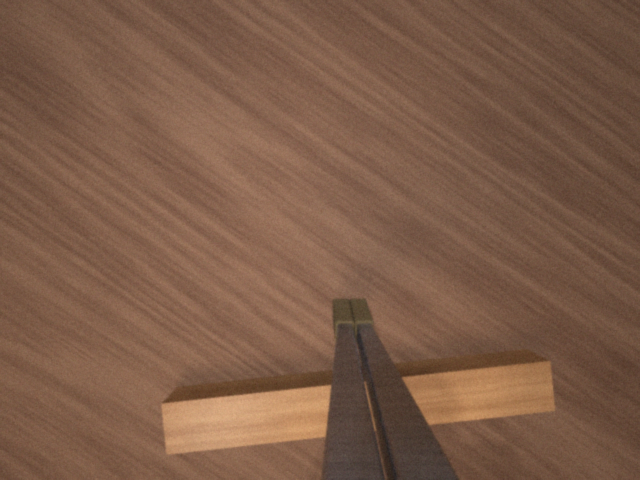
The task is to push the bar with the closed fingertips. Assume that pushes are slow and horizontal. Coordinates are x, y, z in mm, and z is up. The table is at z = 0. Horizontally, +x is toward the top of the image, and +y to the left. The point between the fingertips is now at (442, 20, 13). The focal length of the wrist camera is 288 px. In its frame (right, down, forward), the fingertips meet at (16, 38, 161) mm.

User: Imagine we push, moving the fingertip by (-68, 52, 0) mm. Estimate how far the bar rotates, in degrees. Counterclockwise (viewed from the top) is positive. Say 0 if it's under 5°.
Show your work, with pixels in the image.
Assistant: The push goes from (348, 308) to (255, 430).
In the image, it goes mostly down.
The center of mass is at (358, 398). Projected to the push's height, it's at (359, 402).
The push's line passes left of the center of mass.
Pushing down, left of the center of mass, turns it counterclockwise.
Answer: 15

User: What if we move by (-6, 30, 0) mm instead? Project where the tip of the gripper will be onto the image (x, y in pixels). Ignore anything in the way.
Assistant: (295, 319)

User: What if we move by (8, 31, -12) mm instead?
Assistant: (295, 290)

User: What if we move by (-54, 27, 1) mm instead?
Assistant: (299, 407)

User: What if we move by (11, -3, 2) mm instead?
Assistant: (354, 289)

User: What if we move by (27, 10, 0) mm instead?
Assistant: (331, 259)

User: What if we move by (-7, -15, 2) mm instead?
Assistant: (377, 321)

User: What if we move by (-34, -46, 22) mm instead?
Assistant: (448, 387)
